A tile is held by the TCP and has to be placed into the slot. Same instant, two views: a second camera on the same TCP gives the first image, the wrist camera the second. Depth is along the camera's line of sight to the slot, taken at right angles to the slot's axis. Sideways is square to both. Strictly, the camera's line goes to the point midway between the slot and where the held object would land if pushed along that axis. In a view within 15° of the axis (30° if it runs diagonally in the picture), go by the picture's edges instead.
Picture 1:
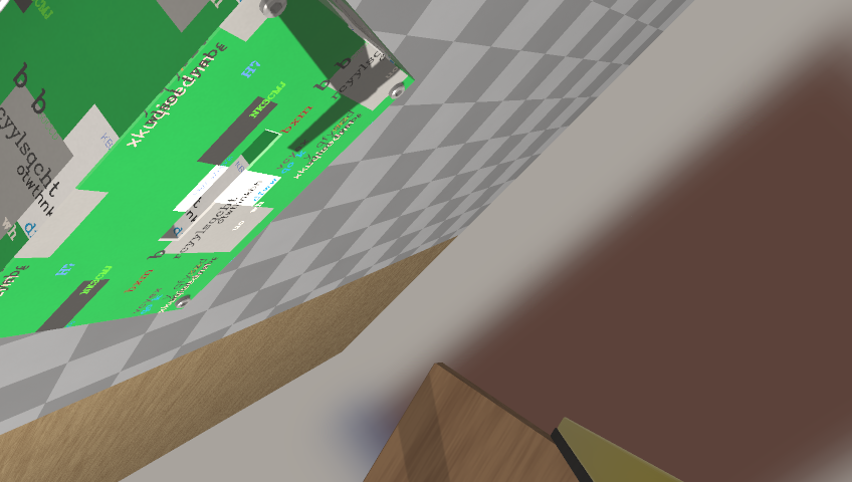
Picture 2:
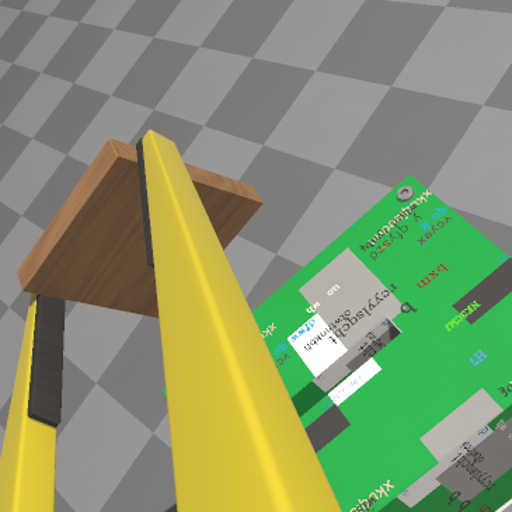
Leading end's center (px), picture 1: (391, 438)
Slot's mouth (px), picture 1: (219, 187)
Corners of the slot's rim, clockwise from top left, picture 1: (265, 130), (280, 135), (178, 239), (160, 239)
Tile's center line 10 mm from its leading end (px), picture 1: (429, 467)
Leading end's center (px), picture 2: (208, 255)
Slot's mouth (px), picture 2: (339, 369)
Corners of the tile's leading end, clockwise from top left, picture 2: (253, 186), (264, 203), (166, 319), (158, 301)
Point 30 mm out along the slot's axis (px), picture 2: (287, 322)
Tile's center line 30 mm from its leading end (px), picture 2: (102, 227)
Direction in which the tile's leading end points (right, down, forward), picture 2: [0.81, 0.24, 0.54]
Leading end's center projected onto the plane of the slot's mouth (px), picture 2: (351, 383)
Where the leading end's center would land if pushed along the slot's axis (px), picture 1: (204, 186)
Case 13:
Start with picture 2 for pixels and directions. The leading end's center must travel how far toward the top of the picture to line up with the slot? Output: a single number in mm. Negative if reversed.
0.7
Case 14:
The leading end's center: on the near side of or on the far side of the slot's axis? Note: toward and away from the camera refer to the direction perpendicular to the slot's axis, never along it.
Near side
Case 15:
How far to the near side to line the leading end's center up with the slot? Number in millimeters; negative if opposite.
-5.7
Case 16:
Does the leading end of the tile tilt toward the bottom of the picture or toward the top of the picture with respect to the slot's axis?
Up
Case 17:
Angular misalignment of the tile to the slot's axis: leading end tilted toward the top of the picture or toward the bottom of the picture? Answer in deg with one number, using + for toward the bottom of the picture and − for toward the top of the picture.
-20
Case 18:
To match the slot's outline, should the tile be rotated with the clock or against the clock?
against
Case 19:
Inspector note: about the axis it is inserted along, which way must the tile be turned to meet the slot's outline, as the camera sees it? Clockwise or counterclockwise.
counterclockwise
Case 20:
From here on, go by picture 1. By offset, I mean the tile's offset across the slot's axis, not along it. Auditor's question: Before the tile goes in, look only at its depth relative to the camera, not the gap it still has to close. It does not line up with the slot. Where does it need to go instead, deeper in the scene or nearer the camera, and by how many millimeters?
Deeper in the scene, 5.1 mm
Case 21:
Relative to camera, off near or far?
Near
